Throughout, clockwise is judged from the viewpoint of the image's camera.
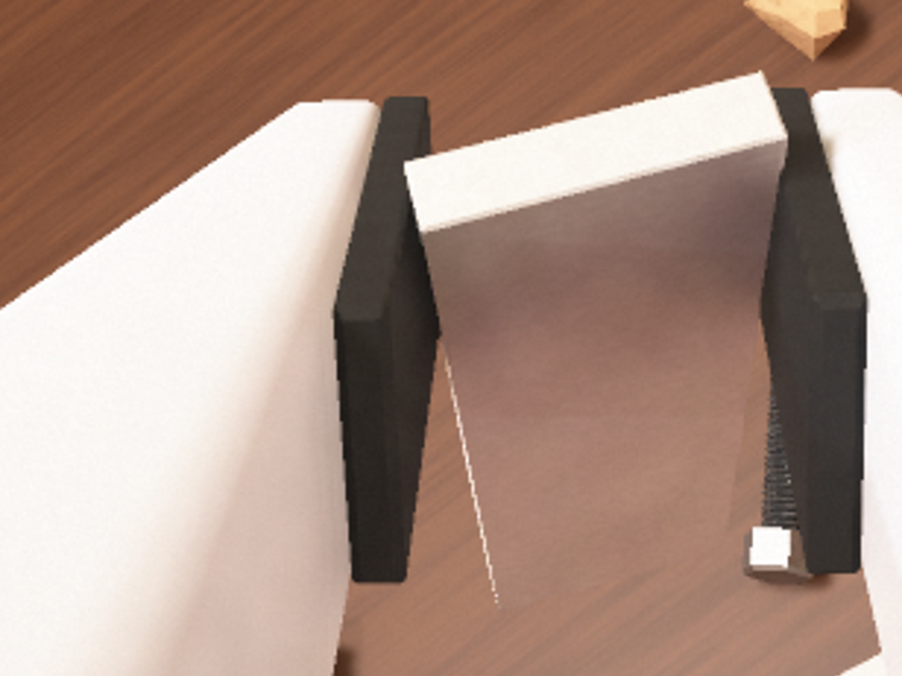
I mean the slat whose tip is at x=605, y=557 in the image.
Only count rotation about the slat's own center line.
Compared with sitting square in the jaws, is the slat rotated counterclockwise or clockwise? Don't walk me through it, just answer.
Counterclockwise
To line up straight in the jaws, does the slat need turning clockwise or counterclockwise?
Clockwise
